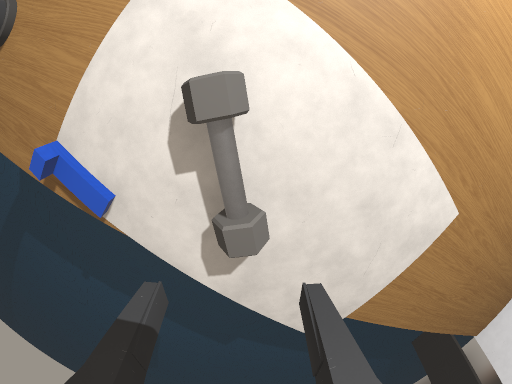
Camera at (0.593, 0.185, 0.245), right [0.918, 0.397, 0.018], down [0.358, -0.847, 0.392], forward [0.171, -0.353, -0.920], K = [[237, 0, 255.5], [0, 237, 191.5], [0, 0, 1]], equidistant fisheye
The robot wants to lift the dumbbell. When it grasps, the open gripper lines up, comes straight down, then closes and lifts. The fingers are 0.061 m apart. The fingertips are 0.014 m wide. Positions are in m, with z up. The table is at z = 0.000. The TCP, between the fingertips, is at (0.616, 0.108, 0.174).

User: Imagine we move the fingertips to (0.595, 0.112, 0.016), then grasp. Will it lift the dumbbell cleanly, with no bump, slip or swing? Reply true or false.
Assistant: true
